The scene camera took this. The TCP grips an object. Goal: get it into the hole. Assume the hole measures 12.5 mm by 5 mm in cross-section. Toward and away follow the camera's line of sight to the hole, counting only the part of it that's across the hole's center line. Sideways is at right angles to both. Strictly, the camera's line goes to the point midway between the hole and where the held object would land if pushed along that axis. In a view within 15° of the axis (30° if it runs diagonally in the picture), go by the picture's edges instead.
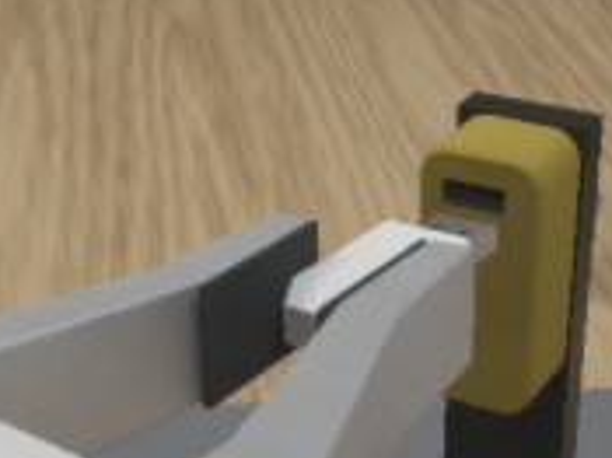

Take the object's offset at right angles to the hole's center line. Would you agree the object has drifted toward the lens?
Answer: Yes
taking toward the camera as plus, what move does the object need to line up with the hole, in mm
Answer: -3.4 mm
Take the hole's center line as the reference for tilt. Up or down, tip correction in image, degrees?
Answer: Up 5°
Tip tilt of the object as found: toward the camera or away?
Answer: As found, the tip is tilted 5° toward the camera.
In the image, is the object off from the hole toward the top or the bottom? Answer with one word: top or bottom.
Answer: bottom
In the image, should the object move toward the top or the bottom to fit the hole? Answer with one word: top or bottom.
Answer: top
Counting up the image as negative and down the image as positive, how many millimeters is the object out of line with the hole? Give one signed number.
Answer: +3.8 mm
